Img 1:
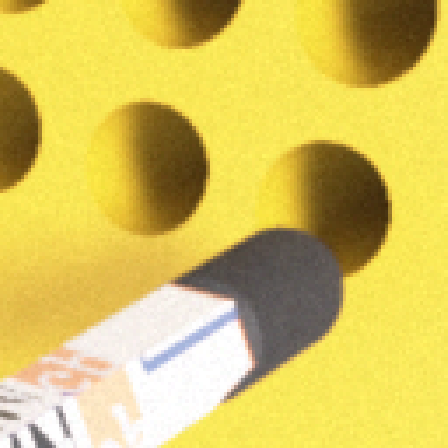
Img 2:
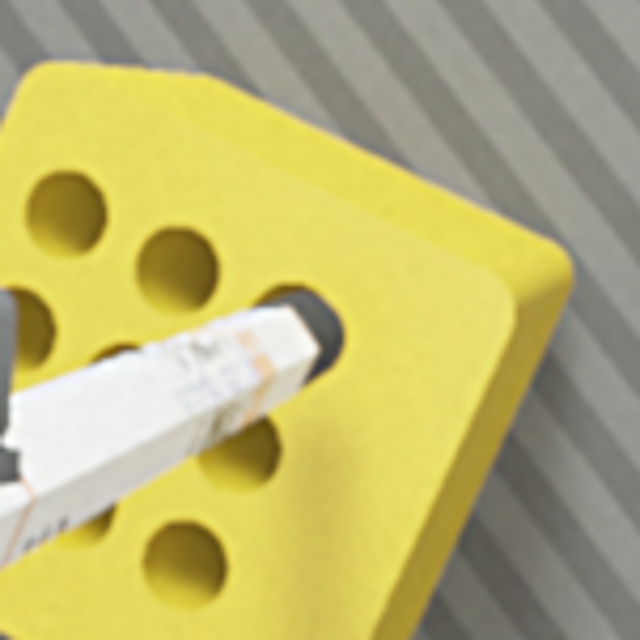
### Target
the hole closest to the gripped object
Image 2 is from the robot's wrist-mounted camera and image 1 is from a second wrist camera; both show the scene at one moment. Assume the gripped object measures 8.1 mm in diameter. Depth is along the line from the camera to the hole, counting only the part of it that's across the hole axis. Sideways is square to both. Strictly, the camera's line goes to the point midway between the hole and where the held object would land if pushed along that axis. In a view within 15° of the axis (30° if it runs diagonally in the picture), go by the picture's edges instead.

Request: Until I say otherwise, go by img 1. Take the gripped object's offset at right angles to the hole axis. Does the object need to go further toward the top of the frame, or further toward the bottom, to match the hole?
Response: Further toward the top
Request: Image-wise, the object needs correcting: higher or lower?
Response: Higher
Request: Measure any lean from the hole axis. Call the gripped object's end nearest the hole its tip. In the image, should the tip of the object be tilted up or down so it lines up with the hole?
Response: down
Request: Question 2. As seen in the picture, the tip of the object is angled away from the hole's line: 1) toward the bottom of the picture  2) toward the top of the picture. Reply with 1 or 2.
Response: 2
